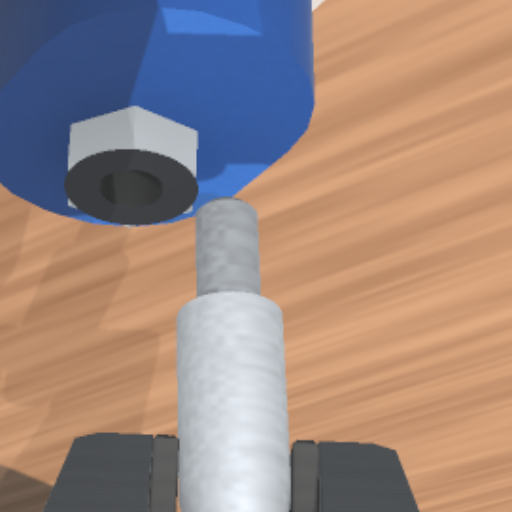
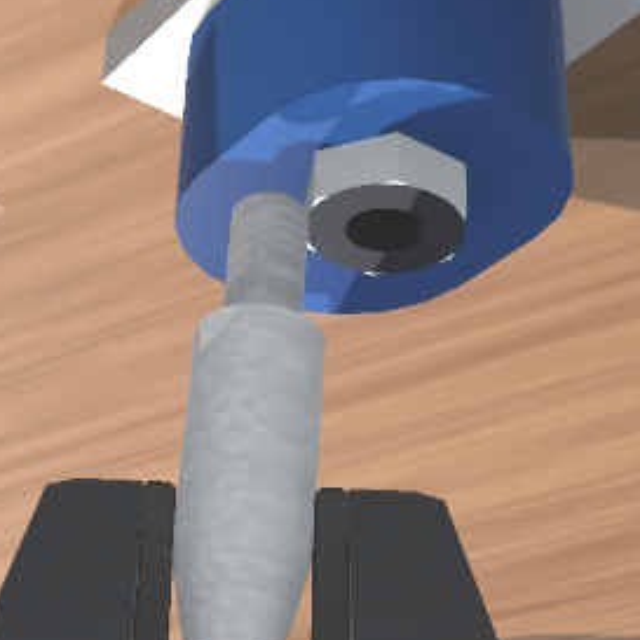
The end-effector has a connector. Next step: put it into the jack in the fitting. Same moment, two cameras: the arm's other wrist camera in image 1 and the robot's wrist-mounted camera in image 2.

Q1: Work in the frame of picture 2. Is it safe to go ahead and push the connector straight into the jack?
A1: Not yet. Shift the connector 8.1 mm right and 3.0 mm away from the camera. Then push it straight in.
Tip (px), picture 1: (226, 208)
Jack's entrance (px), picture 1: (131, 188)
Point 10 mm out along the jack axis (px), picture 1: (126, 287)
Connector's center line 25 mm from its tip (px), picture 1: (234, 473)
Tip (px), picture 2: (271, 206)
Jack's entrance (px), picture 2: (384, 229)
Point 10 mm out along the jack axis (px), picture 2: (383, 349)
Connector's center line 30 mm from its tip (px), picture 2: (237, 600)
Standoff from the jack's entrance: 0.2 mm
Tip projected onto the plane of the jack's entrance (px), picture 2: (271, 203)
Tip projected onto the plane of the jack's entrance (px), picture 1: (226, 206)
